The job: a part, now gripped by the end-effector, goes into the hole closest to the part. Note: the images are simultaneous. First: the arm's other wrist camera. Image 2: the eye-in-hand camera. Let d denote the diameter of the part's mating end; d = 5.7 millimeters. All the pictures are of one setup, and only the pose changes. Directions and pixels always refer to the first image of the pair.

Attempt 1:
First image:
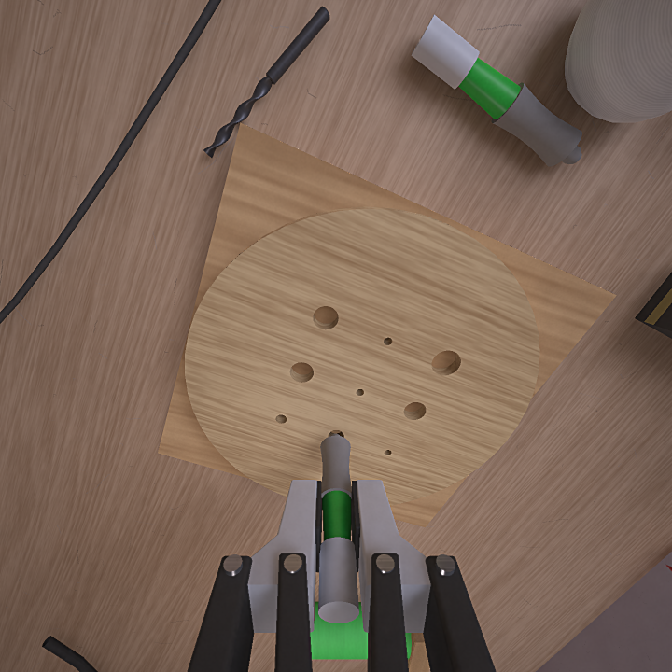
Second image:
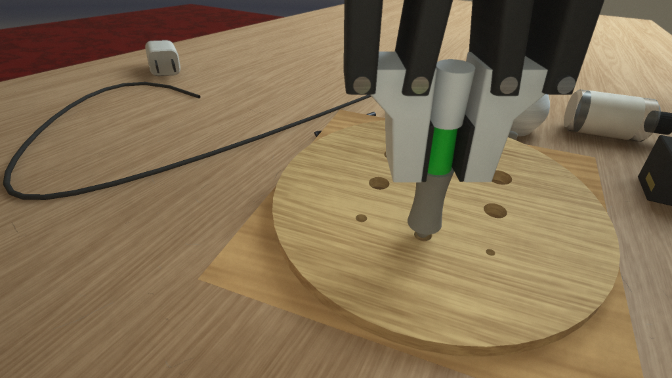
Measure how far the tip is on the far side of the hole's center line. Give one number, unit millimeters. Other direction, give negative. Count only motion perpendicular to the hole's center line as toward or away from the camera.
+0.1
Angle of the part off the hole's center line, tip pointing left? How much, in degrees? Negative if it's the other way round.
0
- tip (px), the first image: (335, 436)
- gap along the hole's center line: 0.1 mm

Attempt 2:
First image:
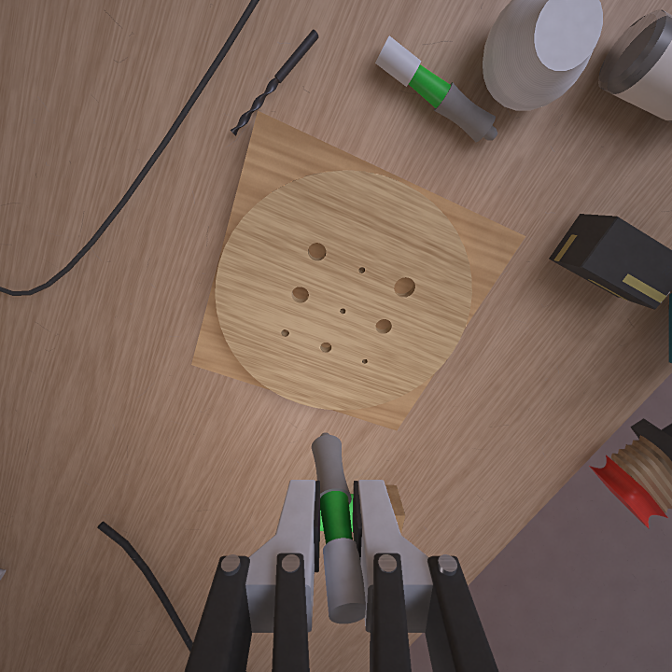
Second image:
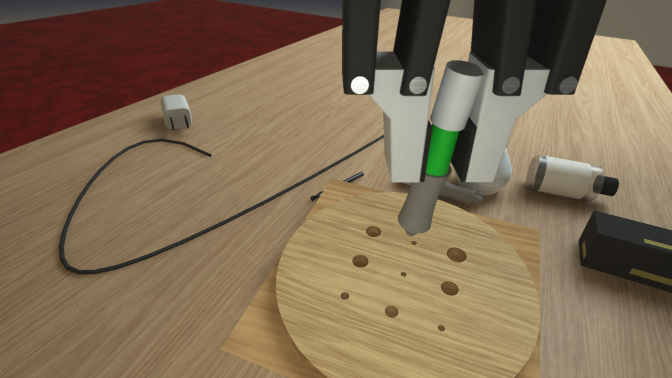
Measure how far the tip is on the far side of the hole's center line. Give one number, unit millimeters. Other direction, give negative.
+6.9
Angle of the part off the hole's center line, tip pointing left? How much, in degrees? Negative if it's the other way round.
+6
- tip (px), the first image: (325, 435)
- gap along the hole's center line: 63.0 mm

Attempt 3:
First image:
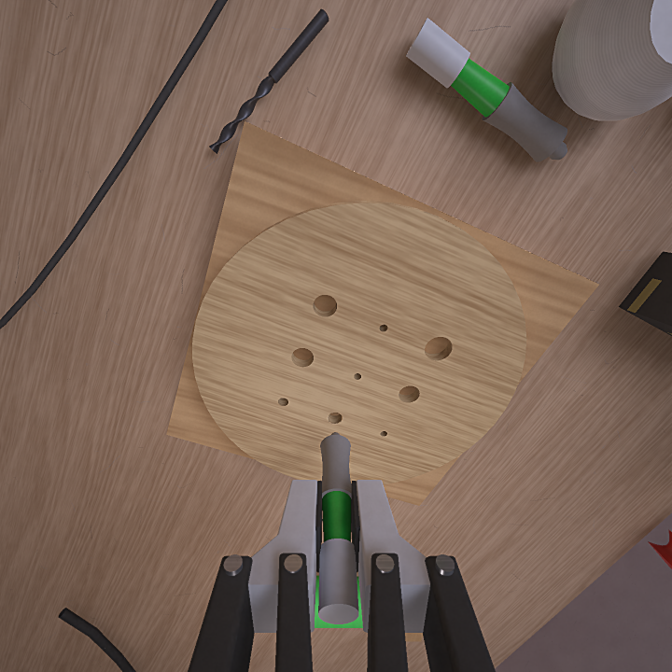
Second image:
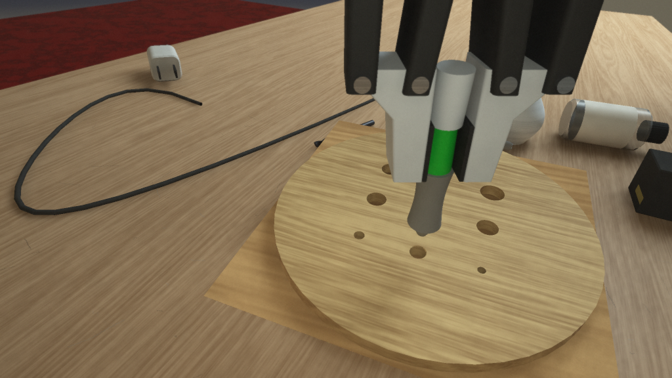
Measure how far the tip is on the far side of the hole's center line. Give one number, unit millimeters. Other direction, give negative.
0.0
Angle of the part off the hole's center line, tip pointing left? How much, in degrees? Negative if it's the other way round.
0
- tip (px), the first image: (335, 435)
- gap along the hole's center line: 10.8 mm

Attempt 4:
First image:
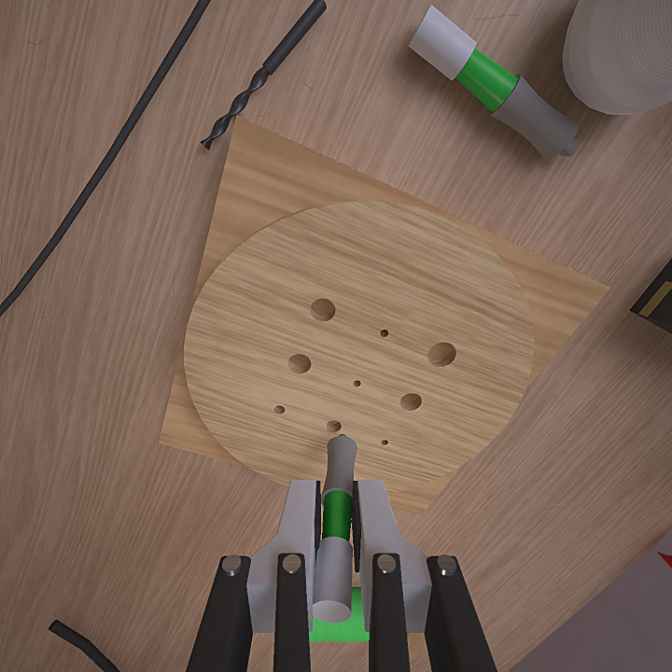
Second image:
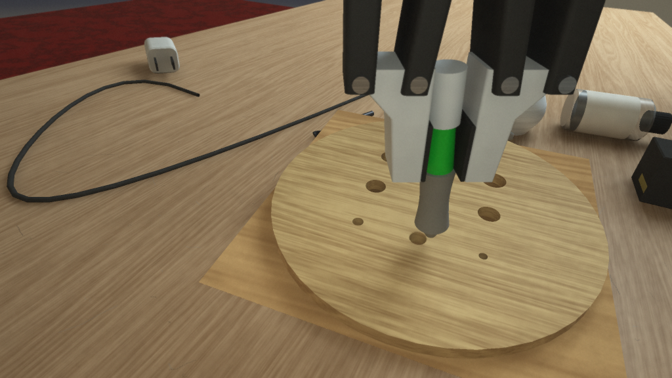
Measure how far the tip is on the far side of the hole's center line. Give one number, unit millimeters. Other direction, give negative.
+2.2
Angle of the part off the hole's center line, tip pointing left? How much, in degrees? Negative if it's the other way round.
-5
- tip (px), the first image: (342, 437)
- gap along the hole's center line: 4.2 mm

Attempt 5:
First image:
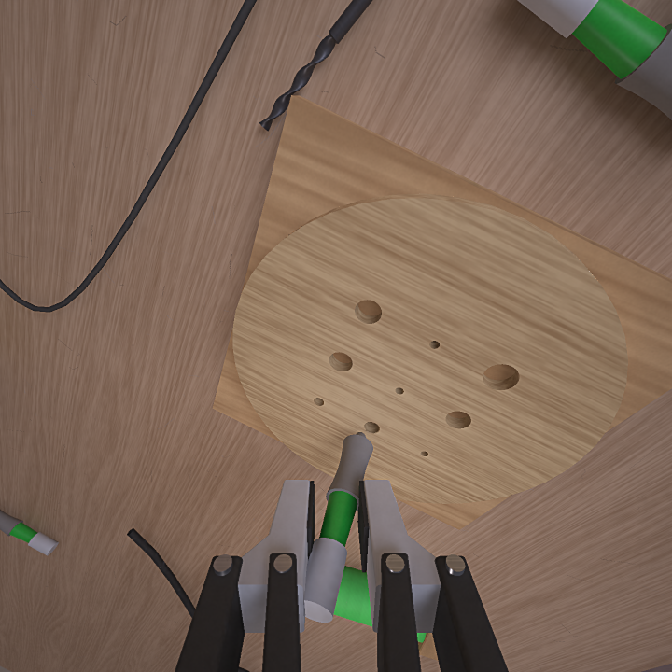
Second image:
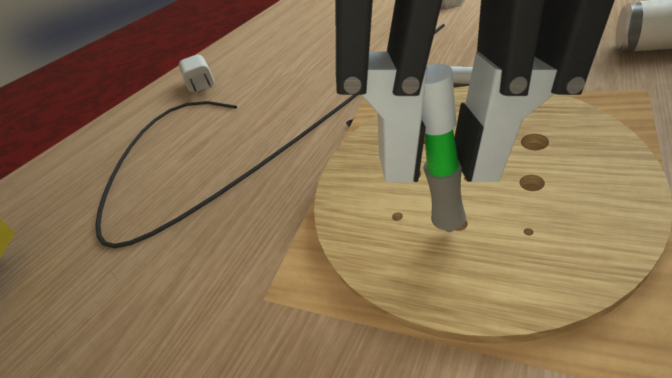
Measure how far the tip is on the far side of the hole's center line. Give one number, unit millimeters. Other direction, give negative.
+3.6
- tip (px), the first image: (360, 435)
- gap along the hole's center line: 2.3 mm
